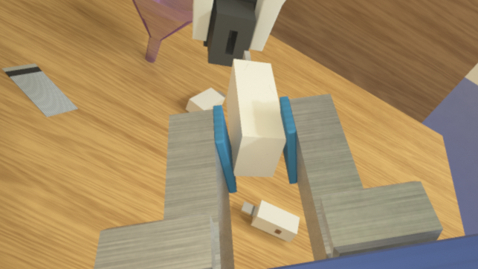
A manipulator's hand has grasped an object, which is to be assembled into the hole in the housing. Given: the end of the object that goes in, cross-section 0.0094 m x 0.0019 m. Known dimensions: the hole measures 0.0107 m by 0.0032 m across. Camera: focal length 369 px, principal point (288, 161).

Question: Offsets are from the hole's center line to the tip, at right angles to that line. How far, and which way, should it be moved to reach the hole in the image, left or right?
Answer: 4.2 mm left
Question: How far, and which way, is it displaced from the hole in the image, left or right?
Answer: 4.2 mm right
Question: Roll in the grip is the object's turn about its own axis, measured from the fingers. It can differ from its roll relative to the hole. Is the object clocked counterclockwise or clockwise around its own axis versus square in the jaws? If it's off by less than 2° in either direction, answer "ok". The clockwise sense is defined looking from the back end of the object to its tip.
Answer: Clockwise
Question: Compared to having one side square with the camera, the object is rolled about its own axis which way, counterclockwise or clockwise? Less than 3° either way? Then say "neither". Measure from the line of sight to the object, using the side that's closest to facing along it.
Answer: Clockwise
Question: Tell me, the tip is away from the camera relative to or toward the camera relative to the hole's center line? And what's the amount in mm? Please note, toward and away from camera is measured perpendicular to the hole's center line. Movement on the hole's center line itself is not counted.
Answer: Toward, 1.4 mm
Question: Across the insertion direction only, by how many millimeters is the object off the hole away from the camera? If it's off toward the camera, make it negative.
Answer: -1.4 mm
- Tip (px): (244, 61)
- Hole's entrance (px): (231, 42)
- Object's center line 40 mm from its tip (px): (256, 142)
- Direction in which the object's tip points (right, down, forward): [-0.16, -0.77, 0.62]
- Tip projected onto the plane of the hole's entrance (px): (241, 38)
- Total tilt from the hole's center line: 0°
